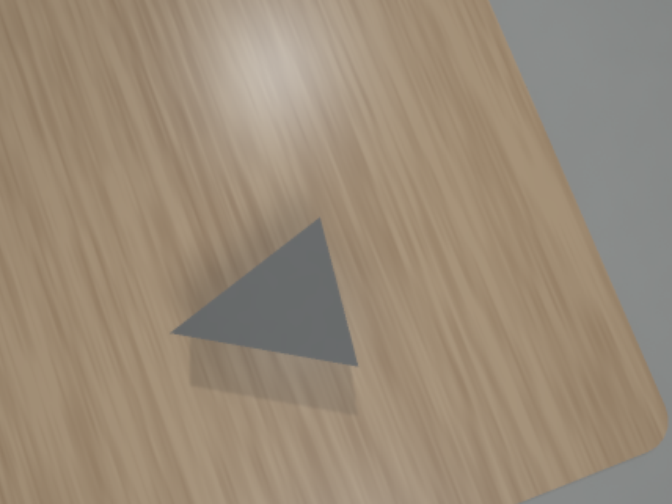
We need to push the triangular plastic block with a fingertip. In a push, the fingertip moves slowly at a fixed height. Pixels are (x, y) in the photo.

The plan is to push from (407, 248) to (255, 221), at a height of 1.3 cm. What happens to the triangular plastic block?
It slides, and turns counterclockwise by about 50° (seen from above).
